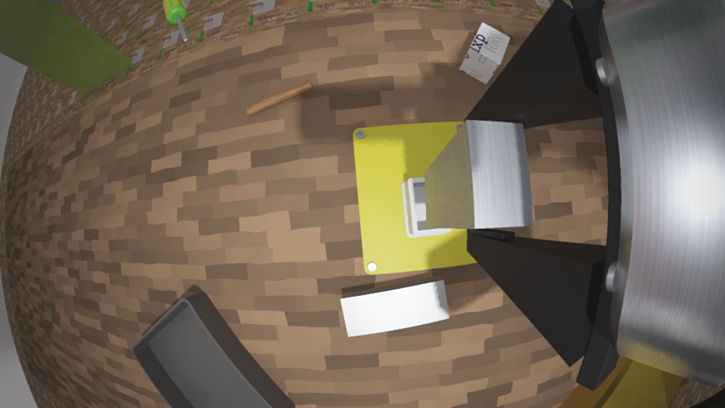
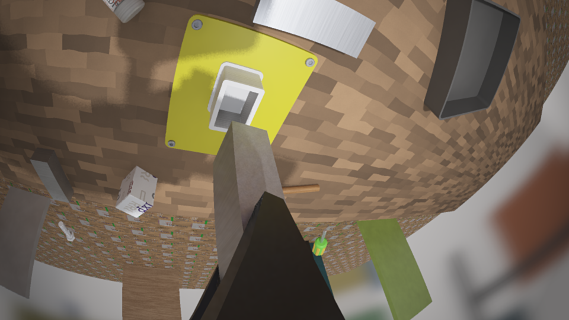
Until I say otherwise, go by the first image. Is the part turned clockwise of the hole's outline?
Yes.

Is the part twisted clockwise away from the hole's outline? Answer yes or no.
Yes
